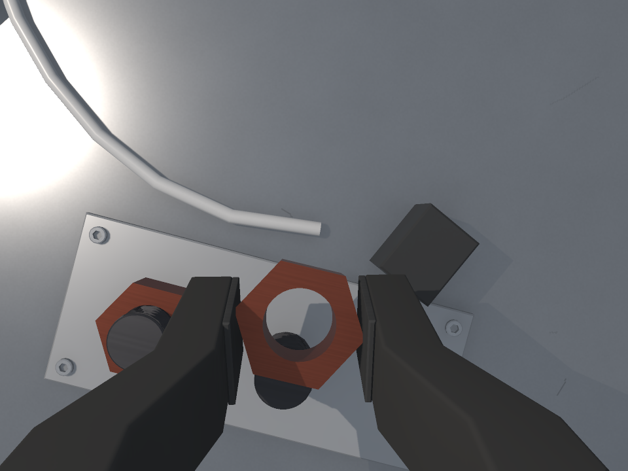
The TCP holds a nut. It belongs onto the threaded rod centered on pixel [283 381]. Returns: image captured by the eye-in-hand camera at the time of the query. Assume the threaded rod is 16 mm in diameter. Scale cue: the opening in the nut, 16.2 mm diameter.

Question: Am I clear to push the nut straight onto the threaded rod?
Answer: Not yet. Tilt the nut's tail end 3.0 deg toward the bottom of the picture, pivoting on its leading end. Shift the nut 4 mm to the left and 18 mm toward the bottom of the picture. Then push it straight on.
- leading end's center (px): (299, 316)
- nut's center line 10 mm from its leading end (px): (299, 322)
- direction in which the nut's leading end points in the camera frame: [-0.03, 0.01, 1.00]
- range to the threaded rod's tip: 15.2 cm
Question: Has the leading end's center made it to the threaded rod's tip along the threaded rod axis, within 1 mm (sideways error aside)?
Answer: no
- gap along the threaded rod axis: 9 mm
